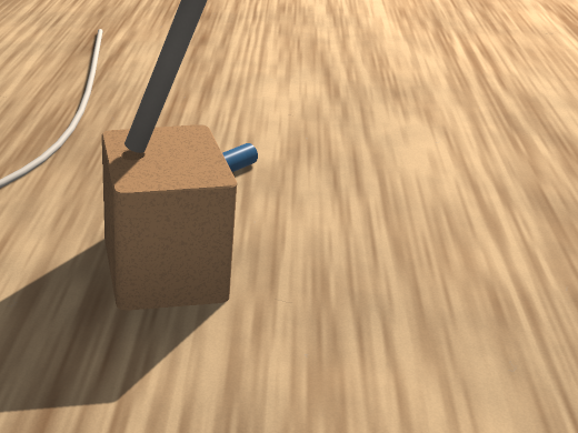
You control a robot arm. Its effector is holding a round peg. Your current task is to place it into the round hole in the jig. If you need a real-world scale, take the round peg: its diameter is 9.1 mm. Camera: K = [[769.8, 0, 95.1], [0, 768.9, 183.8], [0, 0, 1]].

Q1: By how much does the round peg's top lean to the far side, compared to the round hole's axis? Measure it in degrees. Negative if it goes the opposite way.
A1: -1
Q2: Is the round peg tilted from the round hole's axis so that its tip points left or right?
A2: Left
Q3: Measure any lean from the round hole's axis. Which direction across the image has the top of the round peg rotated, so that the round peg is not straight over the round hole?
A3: Right
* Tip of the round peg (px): [134, 146]
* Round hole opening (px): [132, 154]
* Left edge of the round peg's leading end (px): [124, 143]
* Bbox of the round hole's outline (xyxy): [121, 149, 144, 159]
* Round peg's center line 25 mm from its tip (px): [156, 94]
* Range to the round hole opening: 32.1 cm
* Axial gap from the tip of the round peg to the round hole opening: 0.0040 m
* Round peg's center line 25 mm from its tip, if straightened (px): [134, 90]
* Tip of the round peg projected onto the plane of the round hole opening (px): [134, 155]
